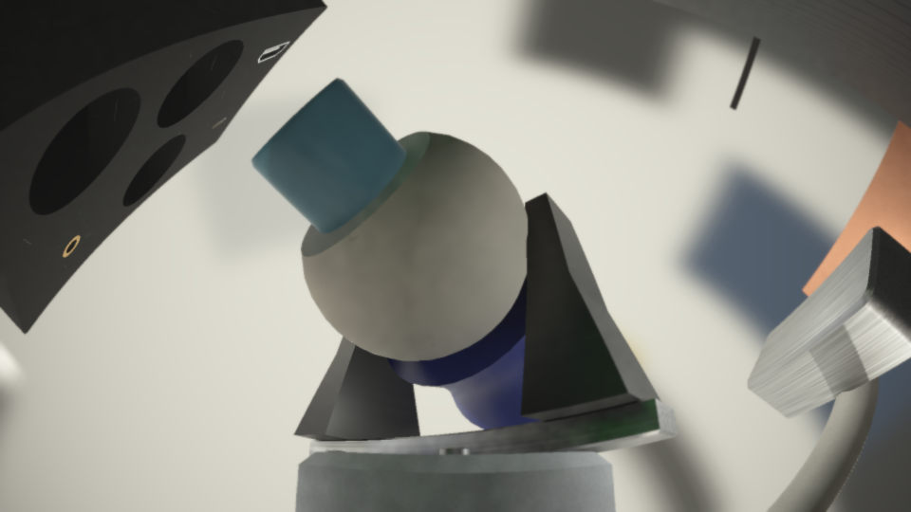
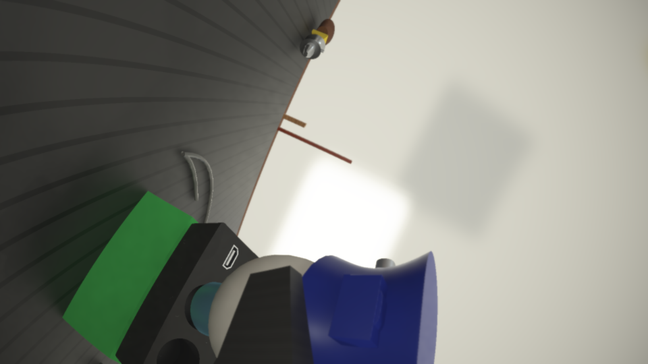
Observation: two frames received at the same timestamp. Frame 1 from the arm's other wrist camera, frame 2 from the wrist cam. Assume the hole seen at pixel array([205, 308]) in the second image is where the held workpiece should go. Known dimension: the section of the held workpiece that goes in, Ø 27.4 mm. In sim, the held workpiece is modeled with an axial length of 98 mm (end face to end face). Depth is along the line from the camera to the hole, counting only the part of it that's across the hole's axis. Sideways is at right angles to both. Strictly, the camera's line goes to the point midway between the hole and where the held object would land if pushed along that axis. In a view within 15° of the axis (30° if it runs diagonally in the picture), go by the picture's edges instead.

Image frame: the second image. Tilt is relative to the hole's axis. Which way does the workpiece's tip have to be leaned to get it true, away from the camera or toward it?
Away

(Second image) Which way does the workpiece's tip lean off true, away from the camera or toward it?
Toward

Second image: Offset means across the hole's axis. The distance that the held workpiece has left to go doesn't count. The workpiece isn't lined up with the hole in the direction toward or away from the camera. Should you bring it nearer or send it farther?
Farther

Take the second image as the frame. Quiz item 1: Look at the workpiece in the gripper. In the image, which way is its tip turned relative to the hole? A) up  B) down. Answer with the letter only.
B

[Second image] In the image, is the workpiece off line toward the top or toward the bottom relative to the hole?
Toward the top

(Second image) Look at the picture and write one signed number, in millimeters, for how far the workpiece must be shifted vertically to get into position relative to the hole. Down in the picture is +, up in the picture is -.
+0.9 mm

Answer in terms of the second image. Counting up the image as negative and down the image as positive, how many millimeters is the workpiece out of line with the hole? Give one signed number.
-0.9 mm
